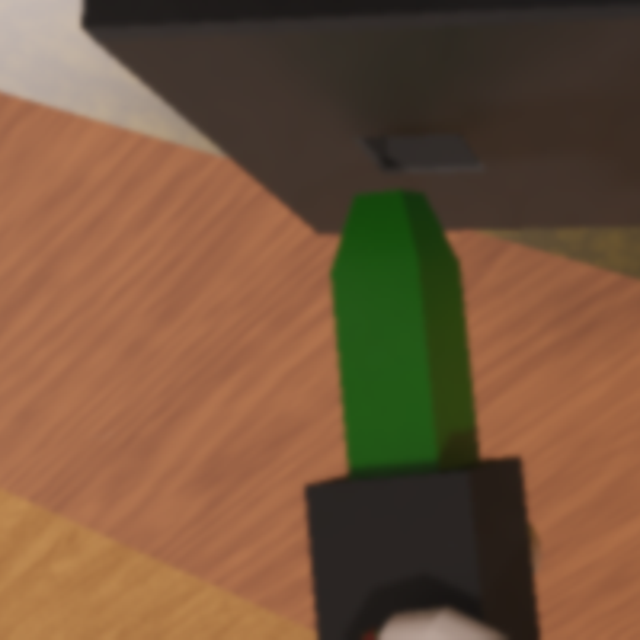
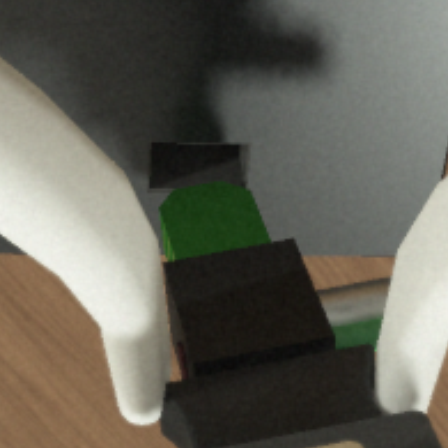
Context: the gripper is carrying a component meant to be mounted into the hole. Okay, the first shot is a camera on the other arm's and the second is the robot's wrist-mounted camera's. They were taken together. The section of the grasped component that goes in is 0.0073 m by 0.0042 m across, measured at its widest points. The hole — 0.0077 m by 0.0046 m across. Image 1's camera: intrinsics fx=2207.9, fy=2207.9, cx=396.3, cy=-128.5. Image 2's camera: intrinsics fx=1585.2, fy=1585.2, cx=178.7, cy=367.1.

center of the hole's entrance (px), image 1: (420, 154)
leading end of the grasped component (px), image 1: (389, 193)
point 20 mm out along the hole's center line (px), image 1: (420, 600)
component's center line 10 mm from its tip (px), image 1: (410, 411)
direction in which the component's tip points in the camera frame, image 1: [-0.10, -0.97, 0.21]
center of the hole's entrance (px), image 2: (198, 168)
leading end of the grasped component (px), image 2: (198, 196)
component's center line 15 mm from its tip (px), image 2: (238, 310)
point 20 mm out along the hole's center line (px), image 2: (213, 339)
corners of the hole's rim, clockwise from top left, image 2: (151, 144), (248, 145), (244, 191), (149, 190)
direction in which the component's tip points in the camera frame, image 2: [-0.19, -0.64, 0.75]
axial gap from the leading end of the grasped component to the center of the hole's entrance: 1.8 mm
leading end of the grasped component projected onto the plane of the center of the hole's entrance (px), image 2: (197, 182)
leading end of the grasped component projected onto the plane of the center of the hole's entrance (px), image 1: (390, 155)
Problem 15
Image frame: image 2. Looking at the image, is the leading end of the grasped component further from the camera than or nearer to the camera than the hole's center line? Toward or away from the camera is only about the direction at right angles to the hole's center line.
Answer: further
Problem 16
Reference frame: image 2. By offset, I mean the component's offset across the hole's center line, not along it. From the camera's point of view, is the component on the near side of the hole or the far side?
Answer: The far side.
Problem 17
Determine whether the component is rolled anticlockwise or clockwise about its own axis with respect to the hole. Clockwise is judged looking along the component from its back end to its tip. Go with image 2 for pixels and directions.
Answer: anticlockwise
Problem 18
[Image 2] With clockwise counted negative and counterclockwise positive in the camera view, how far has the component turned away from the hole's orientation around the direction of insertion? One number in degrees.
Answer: +7.3°
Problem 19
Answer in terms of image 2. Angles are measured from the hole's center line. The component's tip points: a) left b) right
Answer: a
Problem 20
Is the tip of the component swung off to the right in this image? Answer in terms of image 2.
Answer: No.
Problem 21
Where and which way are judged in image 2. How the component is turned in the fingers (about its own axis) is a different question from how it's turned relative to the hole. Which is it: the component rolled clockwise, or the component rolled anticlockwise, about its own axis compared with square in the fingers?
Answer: anticlockwise
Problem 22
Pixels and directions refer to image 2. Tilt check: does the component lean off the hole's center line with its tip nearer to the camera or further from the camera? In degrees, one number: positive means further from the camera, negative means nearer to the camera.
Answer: 3.6
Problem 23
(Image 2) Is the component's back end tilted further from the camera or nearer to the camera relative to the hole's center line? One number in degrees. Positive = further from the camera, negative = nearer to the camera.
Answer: -3.6
